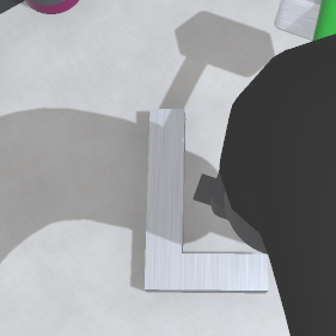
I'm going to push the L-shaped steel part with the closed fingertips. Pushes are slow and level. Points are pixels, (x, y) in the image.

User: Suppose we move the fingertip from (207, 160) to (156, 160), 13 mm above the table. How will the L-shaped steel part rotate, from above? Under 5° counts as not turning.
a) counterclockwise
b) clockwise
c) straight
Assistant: a

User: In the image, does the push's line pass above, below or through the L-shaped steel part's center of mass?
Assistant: Above it

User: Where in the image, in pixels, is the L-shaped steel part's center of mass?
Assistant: (184, 222)

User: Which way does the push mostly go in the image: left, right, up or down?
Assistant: left
